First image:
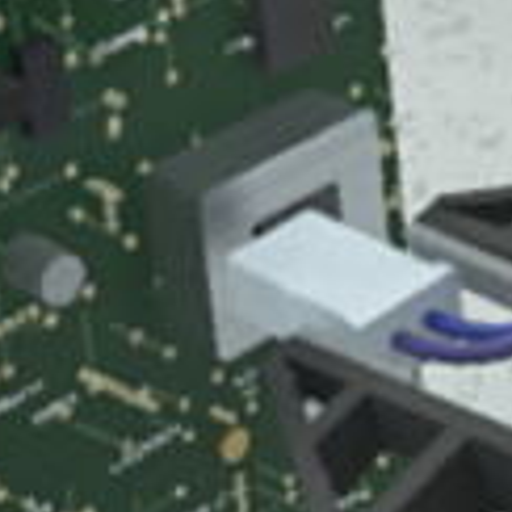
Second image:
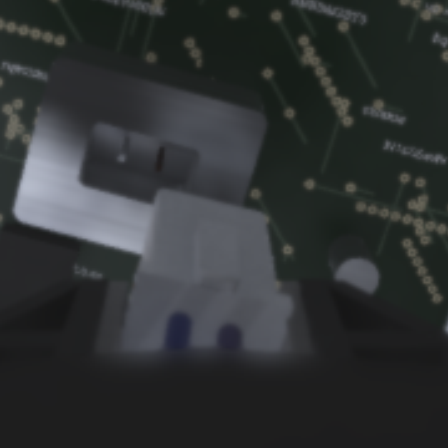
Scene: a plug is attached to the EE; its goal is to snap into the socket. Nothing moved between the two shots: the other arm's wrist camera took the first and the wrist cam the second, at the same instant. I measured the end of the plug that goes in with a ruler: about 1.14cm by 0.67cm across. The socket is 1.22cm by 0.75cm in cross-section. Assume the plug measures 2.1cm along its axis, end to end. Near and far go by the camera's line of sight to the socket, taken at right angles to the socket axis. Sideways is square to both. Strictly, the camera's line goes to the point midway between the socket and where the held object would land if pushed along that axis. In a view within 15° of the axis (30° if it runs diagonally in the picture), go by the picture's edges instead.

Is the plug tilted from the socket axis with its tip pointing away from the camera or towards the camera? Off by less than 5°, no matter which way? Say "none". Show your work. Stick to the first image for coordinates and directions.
Tip at (271, 261)
20 mm back along its center line: (409, 327)
If it were straight, that would be at (410, 327)
The difference has a component of 0.8 px towards the camera
At about 6.88 px/mm, that's 0.8 / 6.88 = 0.1 mm
Its tail end leans asin(0.1 / 20) = 0° that way
Answer: none
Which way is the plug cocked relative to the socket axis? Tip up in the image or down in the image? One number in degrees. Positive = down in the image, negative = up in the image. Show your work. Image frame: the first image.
Tip at (271, 261)
20 mm back along its center line: (409, 327)
If it were straight, that would be at (410, 327)
The difference has a component of 0.6 px down in the image
At about 10.92 px/mm, that's 0.6 / 10.92 = 0.1 mm
Its tail end leans asin(0.1 / 20) = 0° that way
Answer: 0
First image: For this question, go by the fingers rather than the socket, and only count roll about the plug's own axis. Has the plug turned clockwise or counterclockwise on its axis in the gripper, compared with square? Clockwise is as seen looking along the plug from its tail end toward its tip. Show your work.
Across its tip, its midline runs from (267, 231) to (276, 290)
Square in the fingers, that would run from (261, 236) to (282, 285)
So it's rolled about 14° clockwise
Answer: Clockwise
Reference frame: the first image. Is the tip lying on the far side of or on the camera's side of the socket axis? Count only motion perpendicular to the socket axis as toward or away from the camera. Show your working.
The first image: tip at (271, 261), socket at (298, 233)
The second image: tip at (204, 228), socket at (139, 167)
Let g be the gap along the axis, d the offset away from the first image's camera, and s the offset downward in the first image
s ≈ 3.6 mm
In the first image it looks -1.3 mm out along the axis: 0.73 g + 0.69 d - 0.01 s = -1.3
In the second image it looks 4.6 mm out along the axis: 0.33 g - 0.67 d - 0.66 s = 4.6
Solving: g = 5.5 mm, d = -7.7 mm
Answer: Camera's side
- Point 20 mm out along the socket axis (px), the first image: (433, 295)
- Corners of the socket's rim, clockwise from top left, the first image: (250, 225), (338, 177), (345, 240), (258, 289)
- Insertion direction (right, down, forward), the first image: [-0.71, -0.16, 0.68]
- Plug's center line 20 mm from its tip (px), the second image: (204, 325)
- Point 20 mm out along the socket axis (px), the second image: (121, 243)
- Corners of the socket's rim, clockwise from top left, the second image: (93, 121), (202, 151), (183, 213), (76, 184)
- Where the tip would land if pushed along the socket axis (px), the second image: (204, 208)
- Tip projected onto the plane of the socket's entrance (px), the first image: (235, 243)
